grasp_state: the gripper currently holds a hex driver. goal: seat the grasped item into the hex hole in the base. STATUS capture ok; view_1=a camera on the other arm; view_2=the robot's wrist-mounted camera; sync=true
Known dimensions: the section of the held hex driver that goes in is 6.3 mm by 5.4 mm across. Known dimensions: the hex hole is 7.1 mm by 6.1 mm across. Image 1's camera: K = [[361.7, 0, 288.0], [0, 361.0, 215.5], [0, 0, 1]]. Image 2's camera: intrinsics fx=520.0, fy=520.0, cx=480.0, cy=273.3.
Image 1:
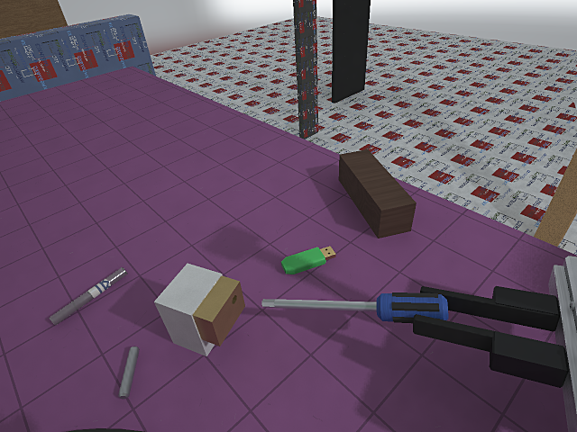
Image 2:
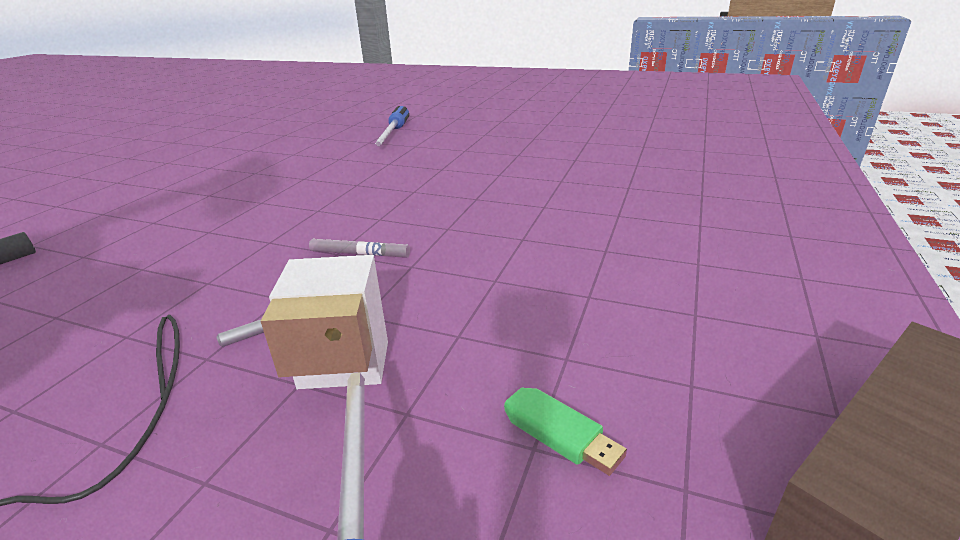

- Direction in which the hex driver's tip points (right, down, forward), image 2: [-0.20, -0.32, 0.93]
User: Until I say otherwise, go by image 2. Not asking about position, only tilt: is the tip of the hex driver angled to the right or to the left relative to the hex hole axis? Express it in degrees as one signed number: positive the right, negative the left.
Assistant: -4.6
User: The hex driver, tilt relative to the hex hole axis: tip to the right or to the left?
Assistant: Left
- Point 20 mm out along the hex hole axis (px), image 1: [259, 307]
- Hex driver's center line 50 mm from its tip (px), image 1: [329, 305]
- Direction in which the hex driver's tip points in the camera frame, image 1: [-0.94, 0.05, 0.34]
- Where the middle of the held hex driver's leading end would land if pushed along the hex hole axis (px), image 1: [243, 296]
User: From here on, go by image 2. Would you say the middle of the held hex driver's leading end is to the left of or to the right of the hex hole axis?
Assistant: Right
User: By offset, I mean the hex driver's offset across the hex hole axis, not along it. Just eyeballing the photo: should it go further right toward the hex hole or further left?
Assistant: It should go further left.
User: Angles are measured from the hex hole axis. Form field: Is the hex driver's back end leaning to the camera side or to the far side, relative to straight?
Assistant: The back end leans 14.0° to the camera side.
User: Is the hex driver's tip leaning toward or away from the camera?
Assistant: It's leaning away from the camera.
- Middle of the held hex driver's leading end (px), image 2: [356, 378]
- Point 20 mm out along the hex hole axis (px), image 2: [322, 368]
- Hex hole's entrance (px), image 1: [234, 299]
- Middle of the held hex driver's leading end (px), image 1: [263, 303]
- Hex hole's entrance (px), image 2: [333, 334]
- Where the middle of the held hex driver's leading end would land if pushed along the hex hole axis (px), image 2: [362, 350]
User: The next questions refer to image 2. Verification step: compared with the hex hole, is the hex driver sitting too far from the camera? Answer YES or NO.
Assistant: YES
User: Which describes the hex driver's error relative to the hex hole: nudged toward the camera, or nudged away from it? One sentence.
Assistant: It's nudged away from the camera.
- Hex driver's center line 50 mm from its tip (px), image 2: [353, 467]
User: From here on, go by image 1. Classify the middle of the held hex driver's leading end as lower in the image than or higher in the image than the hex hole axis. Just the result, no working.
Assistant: Higher
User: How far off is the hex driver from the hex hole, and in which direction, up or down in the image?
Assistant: 3.8 mm up
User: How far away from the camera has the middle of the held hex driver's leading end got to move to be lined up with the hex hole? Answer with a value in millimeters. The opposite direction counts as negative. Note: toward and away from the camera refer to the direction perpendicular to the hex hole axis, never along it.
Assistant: -12.9
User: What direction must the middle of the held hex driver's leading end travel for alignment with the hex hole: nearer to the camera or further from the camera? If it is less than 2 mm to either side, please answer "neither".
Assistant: Nearer
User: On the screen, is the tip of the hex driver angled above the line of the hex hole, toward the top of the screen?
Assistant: No
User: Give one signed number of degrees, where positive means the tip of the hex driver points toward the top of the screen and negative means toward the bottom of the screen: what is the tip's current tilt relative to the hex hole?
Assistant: -14.0
